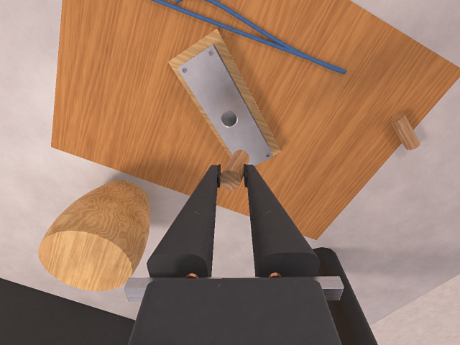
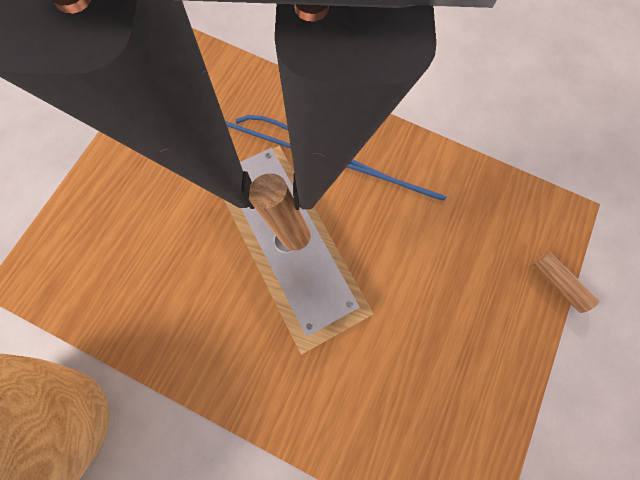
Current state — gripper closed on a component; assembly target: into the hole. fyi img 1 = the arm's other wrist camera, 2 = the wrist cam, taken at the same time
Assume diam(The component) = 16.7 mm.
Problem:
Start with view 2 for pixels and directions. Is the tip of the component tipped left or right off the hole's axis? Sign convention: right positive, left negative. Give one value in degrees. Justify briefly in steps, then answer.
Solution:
Tip at (295, 236)
50 mm back along its center line: (267, 190)
If it were straight, that would be at (290, 205)
The difference has a component of 23.6 px left
At about 2.45 px/mm, that's 23.6 / 2.45 = 9.6 mm
Its rear end leans asin(9.6 / 50) = 11° that way, so its tip points right
Answer: 11
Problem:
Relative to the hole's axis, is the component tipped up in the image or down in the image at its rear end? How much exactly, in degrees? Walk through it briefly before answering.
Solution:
Tip at (295, 236)
50 mm back along its center line: (267, 190)
If it were straight, that would be at (290, 205)
The difference has a component of 15.2 px up in the image
At about 2.3 px/mm, that's 15.2 / 2.3 = 6.6 mm
Its rear end leans asin(6.6 / 50) = 8° that way, so its tip points down in the image
Answer: up, 8°
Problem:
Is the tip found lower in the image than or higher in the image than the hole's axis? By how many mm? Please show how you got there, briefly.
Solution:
Tip at (295, 236), hole at (286, 240)
Gap along the axis ≈ 68.9 mm
Pushed straight in, it lands at (300, 259)
Its miss has a component of 19.6 px down in the image
Scale that way ≈ 1.31 px/mm
Offset = 19.6 / 1.31 = 15.0 mm
Answer: lower, 15.0 mm
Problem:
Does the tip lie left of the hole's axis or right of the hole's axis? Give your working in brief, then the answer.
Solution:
Tip at (295, 236), hole at (286, 240)
Gap along the axis ≈ 68.9 mm
Pushed straight in, it lands at (300, 259)
Its miss has a component of 14.2 px right
Scale that way ≈ 1.34 px/mm
Offset = 14.2 / 1.34 = 10.6 mm
Answer: right
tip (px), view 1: (240, 158)
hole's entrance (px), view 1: (229, 119)
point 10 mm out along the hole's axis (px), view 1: (229, 122)
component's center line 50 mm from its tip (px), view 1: (230, 180)
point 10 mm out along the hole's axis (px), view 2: (285, 236)
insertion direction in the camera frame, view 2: [-0.02, 0.24, 0.97]
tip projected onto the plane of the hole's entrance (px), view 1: (238, 131)
